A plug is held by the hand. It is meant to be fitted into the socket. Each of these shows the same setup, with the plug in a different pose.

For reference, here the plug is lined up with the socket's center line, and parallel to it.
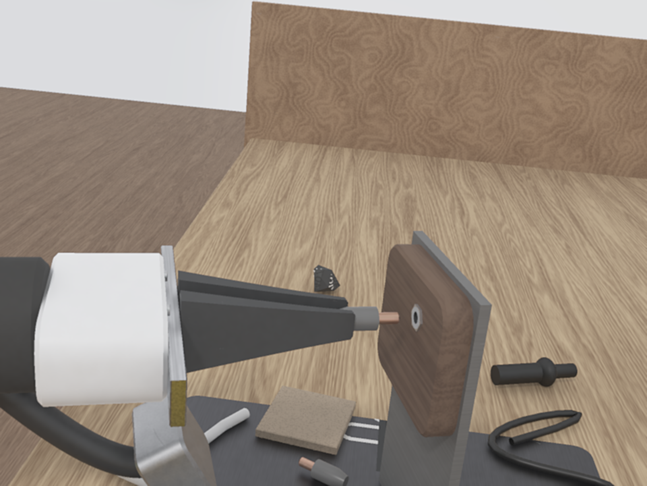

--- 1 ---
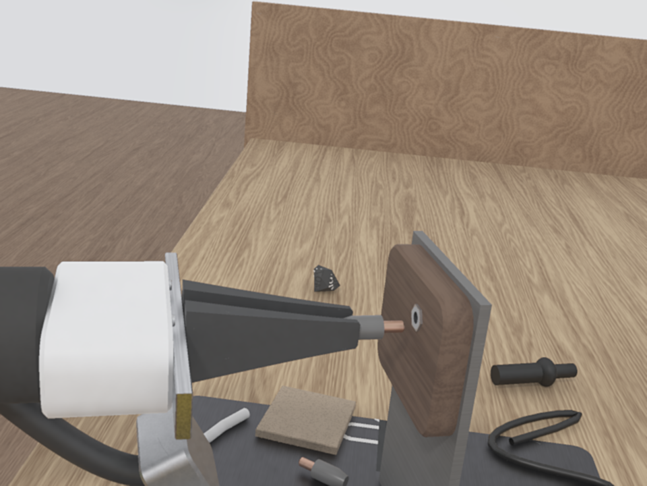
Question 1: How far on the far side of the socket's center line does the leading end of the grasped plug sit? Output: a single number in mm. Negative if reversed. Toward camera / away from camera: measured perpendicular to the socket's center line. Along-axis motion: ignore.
-1.2

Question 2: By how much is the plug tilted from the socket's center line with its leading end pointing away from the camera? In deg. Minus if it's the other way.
0

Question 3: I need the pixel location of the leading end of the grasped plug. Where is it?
(403, 326)
